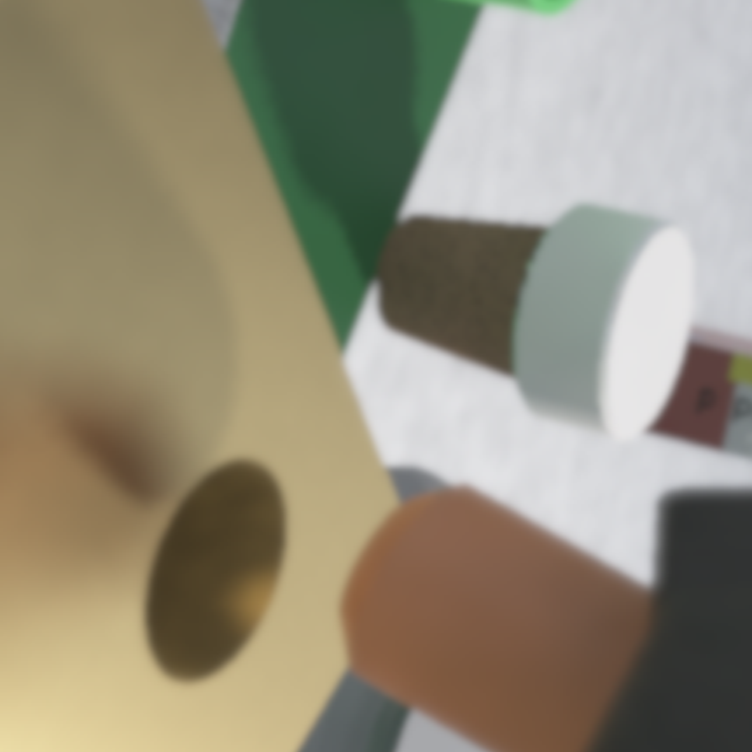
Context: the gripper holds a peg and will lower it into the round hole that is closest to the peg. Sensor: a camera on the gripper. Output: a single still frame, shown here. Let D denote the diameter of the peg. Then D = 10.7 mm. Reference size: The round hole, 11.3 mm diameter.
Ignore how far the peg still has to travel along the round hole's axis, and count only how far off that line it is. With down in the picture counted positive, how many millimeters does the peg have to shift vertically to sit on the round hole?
2.7 mm
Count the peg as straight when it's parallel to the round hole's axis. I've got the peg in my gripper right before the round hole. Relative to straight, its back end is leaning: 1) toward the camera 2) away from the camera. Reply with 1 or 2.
2
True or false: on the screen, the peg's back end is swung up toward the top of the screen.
False
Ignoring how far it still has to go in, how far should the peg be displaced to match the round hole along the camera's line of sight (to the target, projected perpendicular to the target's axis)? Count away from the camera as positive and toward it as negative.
-2.0 mm
